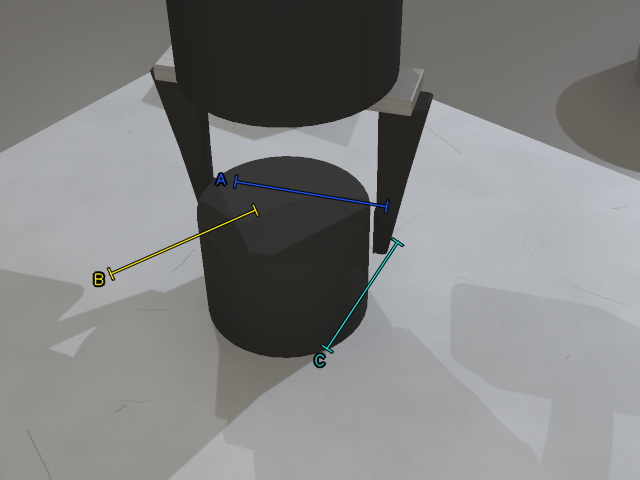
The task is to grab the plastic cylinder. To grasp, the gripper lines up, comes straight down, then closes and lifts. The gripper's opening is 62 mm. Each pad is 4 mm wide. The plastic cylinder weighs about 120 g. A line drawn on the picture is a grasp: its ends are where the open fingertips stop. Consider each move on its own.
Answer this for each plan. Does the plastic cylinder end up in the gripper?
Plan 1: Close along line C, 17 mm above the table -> No.
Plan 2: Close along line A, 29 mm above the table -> No.
